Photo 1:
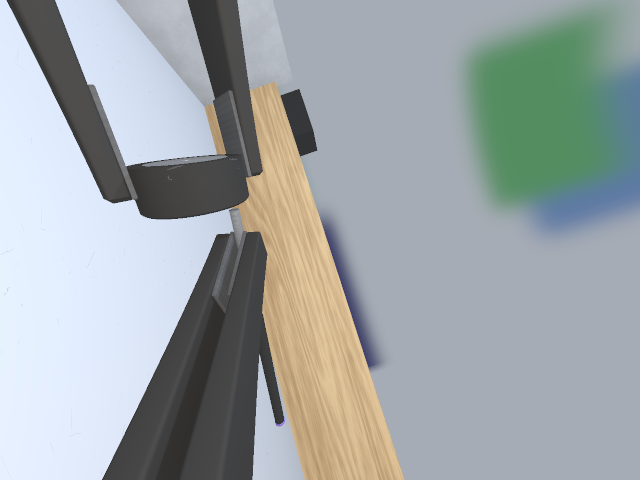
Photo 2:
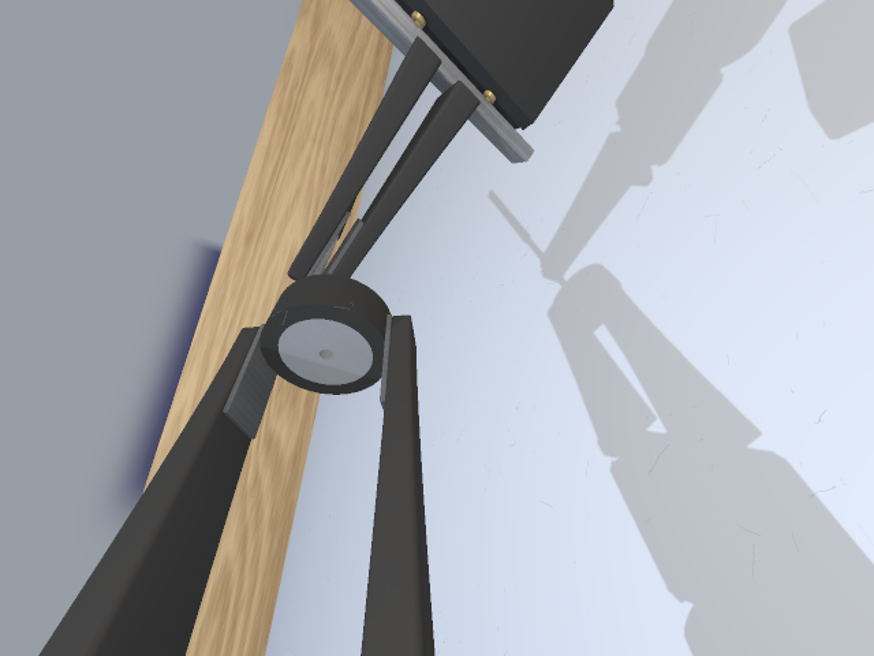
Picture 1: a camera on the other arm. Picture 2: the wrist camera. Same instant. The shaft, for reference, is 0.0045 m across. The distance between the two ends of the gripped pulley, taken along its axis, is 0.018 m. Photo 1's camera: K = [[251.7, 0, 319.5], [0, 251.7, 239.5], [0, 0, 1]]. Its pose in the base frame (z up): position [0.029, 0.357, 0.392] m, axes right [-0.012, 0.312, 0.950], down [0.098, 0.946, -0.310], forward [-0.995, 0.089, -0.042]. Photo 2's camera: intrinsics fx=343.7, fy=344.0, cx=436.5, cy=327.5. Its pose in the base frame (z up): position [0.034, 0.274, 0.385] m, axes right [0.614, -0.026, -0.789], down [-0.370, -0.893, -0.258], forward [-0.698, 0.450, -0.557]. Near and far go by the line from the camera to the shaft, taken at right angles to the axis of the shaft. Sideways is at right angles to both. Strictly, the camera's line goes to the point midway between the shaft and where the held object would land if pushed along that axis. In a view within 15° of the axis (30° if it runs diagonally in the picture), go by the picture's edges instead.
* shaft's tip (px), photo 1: [234, 209]
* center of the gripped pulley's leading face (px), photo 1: [198, 203]
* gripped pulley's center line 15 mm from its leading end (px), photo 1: [189, 167]
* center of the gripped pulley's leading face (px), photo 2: [336, 321]
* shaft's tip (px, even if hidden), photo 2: [302, 305]
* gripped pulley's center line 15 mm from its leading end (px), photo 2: [328, 348]
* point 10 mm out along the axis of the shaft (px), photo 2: [295, 322]
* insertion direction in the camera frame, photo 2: [-0.03, -0.65, 0.76]
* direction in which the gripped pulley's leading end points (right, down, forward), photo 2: [-0.03, -0.65, 0.76]
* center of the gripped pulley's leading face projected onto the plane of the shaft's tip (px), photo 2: [339, 312]
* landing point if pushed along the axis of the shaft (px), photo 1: [202, 215]
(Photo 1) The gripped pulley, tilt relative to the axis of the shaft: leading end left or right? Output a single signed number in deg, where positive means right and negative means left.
0
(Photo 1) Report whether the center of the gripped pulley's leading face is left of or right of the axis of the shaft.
left
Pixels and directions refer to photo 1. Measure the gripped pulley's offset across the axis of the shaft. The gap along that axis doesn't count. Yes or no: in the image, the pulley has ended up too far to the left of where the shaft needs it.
Yes
